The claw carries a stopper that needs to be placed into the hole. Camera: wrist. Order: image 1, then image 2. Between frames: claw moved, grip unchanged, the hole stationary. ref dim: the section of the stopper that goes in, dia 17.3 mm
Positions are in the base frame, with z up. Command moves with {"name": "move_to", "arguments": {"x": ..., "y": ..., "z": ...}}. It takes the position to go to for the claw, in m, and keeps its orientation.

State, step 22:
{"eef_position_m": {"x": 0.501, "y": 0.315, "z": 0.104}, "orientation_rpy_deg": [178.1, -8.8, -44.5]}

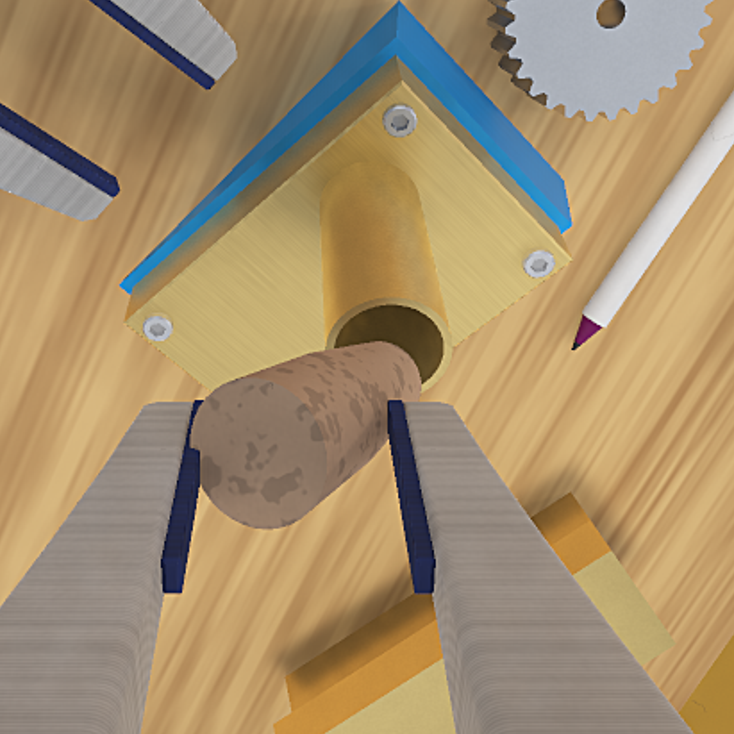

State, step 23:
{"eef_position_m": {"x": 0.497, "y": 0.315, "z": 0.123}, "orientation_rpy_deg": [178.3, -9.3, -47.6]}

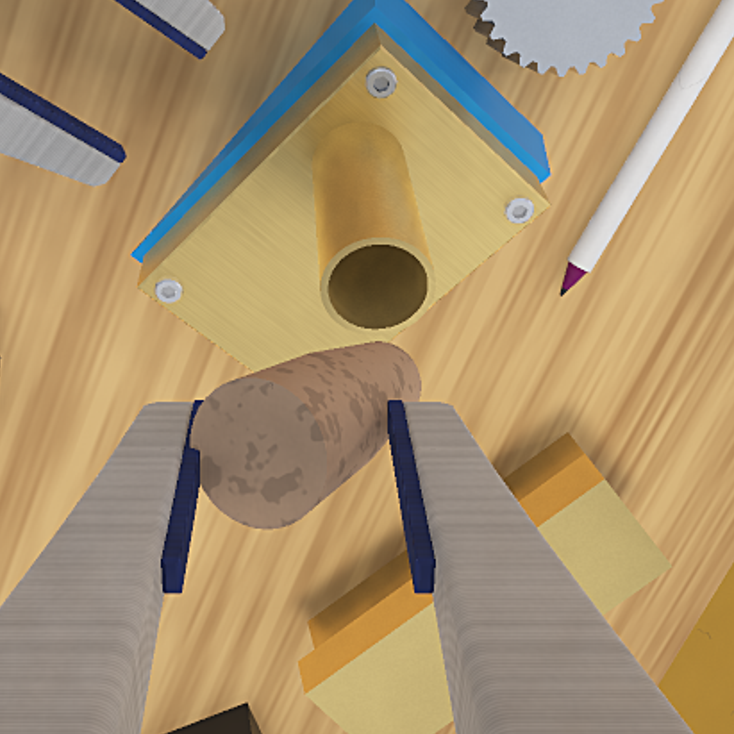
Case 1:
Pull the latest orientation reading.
[178.3, -9.3, -47.6]
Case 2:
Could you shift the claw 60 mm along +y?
{"name": "move_to", "arguments": {"x": 0.497, "y": 0.375, "z": 0.123}}
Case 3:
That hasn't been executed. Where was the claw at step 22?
{"x": 0.501, "y": 0.315, "z": 0.104}
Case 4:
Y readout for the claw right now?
0.315
